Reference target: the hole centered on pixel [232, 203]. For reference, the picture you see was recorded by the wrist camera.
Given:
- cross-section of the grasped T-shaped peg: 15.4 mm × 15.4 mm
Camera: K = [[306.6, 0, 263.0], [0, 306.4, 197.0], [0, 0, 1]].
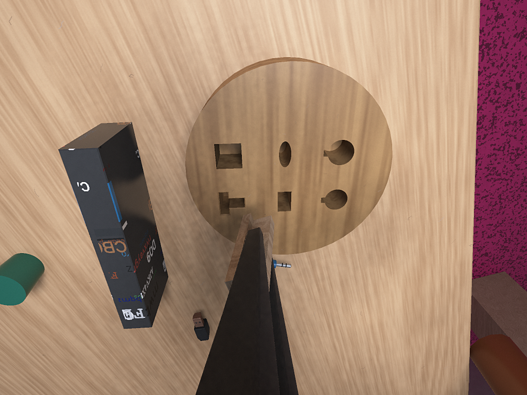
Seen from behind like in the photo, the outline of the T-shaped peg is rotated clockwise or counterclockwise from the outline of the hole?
counterclockwise

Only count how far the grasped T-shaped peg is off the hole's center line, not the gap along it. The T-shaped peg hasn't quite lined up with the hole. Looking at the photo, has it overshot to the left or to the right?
It has overshot to the right.

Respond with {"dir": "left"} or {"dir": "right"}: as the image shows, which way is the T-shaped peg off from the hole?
{"dir": "right"}

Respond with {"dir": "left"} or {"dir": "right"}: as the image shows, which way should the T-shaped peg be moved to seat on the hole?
{"dir": "left"}

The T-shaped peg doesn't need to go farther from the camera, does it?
Yes, it does.

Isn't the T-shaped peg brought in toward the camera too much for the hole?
Yes

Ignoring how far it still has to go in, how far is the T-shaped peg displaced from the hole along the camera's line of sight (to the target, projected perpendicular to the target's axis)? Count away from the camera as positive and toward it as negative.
-4.9 mm
